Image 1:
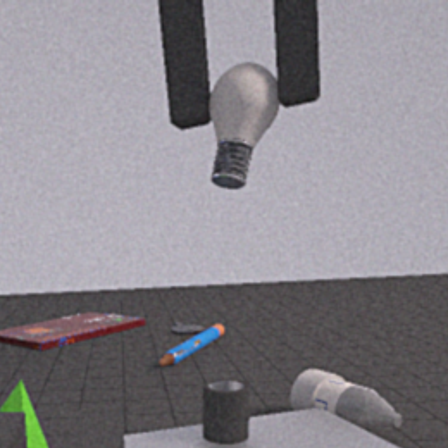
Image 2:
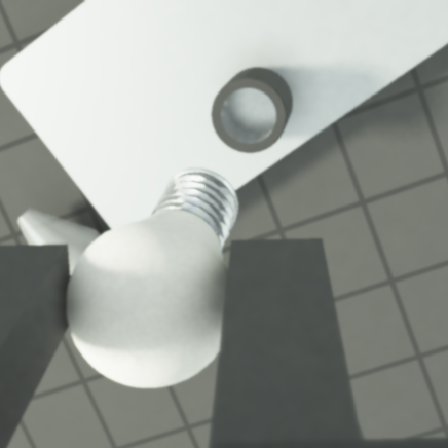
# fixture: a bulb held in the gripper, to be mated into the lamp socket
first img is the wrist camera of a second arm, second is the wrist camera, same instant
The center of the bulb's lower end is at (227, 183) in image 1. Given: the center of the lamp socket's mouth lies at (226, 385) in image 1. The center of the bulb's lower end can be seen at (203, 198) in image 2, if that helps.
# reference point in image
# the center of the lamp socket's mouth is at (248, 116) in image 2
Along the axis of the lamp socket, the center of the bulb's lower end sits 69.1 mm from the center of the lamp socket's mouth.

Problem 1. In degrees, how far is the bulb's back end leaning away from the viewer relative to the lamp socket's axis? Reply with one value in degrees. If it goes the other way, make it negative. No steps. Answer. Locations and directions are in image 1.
18
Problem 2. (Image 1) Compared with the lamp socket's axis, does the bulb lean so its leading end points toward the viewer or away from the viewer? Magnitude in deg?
18 degrees toward
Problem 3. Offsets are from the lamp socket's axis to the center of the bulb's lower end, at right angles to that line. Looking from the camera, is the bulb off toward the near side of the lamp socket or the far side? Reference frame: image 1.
Far side
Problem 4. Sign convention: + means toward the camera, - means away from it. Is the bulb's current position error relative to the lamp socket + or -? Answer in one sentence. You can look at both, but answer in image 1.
The error is -.
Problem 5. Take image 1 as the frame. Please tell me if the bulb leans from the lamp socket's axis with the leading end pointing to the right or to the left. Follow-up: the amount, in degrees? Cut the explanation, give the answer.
11 degrees left
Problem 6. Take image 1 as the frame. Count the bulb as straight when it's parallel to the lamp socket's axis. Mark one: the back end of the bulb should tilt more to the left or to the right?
left
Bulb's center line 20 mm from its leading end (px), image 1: (240, 121)
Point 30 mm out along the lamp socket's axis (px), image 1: (227, 303)
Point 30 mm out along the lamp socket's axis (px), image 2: (230, 142)
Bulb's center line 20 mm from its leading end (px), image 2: (164, 276)
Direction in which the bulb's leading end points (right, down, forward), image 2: [0.21, -0.59, 0.78]
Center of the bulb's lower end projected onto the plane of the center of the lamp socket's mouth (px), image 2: (252, 121)
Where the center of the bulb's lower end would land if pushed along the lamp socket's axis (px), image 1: (224, 384)
